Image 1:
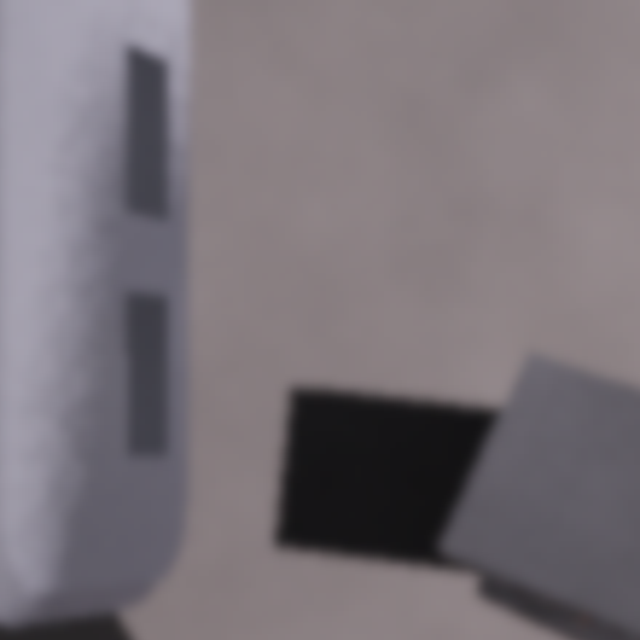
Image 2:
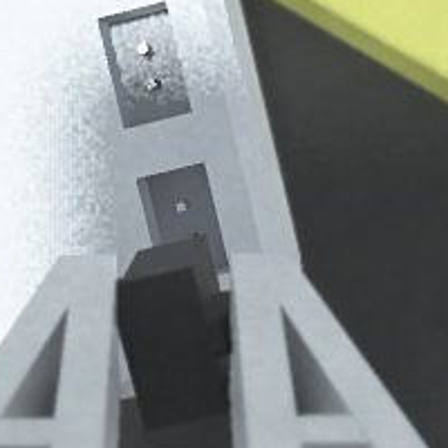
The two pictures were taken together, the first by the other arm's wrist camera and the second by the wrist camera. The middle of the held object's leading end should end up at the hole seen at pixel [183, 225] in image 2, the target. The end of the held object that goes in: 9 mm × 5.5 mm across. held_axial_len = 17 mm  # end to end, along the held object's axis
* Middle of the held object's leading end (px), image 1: (296, 465)
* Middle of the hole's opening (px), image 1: (147, 375)
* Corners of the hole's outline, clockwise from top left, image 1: (126, 288), (168, 295), (168, 458), (126, 457)
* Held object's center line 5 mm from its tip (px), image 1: (381, 476)
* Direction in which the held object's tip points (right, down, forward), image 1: [-0.97, -0.12, 0.21]
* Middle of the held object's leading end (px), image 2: (186, 296)
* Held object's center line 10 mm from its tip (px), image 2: (176, 327)
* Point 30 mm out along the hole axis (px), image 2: (137, 253)
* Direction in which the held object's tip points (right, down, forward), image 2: [0.10, -0.22, 0.97]
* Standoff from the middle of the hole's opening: 9 mm
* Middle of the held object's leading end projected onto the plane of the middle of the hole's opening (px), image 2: (196, 285)
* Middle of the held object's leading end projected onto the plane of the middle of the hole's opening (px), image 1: (147, 465)
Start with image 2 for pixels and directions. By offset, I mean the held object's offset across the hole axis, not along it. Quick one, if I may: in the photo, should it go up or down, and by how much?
Up, 5 mm
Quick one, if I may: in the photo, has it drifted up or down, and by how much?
Down, 5 mm
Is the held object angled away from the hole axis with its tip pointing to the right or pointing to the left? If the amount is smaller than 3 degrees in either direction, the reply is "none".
none
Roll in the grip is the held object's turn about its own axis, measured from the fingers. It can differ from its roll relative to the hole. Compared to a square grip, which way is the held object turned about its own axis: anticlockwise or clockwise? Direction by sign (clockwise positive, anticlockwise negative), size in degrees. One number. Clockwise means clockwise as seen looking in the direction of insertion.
-14.1
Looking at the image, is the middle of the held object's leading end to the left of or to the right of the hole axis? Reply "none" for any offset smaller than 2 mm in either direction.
none
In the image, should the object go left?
Yes
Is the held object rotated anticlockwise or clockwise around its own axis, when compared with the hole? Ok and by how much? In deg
0.4 degrees anticlockwise
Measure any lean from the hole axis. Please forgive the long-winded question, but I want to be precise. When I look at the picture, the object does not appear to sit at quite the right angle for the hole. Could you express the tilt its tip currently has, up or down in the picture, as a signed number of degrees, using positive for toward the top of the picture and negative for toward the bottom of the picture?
+6.6°
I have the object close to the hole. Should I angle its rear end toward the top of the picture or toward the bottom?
Top
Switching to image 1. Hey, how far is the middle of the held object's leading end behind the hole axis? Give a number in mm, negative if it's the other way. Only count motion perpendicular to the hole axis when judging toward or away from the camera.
0
